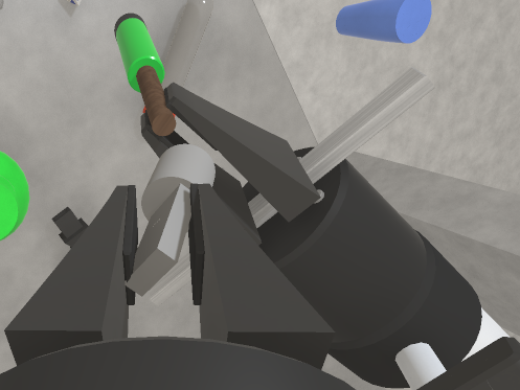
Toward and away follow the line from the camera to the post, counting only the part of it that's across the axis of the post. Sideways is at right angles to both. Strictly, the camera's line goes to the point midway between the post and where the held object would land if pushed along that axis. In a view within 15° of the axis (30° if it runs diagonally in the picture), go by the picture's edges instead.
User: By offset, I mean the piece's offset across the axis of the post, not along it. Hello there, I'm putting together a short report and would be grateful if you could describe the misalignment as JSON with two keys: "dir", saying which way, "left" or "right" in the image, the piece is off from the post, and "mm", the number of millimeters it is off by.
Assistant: {"dir": "right", "mm": 1.4}
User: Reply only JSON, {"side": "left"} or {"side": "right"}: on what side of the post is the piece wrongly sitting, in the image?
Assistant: {"side": "right"}
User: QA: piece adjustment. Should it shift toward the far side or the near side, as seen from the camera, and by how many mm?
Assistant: Far side, 0.8 mm
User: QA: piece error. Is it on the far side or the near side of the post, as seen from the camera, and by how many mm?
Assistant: Near side, 0.8 mm
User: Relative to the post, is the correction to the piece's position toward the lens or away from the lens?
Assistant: Away from the lens
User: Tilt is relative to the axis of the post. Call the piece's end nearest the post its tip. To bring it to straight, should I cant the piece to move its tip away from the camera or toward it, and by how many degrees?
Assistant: Tip toward the camera, 13°
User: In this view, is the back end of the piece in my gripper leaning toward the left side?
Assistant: Yes
